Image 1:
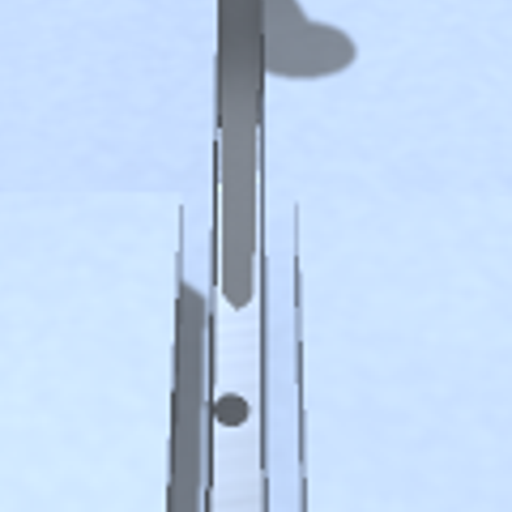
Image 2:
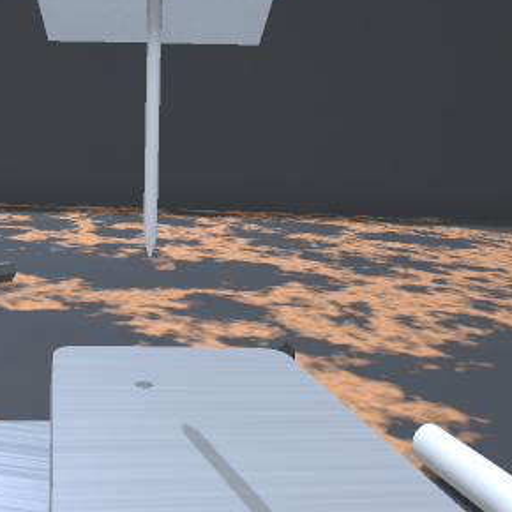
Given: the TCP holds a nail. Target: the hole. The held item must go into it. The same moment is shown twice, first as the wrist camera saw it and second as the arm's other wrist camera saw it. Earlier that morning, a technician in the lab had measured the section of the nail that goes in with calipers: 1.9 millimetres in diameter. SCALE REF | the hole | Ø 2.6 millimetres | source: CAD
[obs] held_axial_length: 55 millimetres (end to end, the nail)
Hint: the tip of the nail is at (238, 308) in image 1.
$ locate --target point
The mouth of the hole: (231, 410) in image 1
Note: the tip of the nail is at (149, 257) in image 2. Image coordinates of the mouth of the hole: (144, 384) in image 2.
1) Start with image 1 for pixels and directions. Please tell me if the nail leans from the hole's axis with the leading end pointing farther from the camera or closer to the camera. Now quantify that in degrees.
farther, 5°

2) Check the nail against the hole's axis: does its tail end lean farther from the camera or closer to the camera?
closer

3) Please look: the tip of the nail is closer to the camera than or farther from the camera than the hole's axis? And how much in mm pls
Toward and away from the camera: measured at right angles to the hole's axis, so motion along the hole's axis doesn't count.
closer, 0.7 mm

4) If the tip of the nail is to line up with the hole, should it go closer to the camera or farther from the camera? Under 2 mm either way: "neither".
neither

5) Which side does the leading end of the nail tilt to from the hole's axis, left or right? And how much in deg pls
right, 2°

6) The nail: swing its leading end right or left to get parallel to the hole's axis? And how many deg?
left, 2°
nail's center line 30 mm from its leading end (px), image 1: (239, 84)
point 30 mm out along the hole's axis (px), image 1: (254, 205)
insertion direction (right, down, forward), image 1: [-0.04, 0.55, 0.83]
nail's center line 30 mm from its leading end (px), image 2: (153, 48)
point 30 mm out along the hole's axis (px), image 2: (157, 171)
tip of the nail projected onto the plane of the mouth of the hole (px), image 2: (141, 386)
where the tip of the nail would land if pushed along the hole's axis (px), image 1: (226, 418)
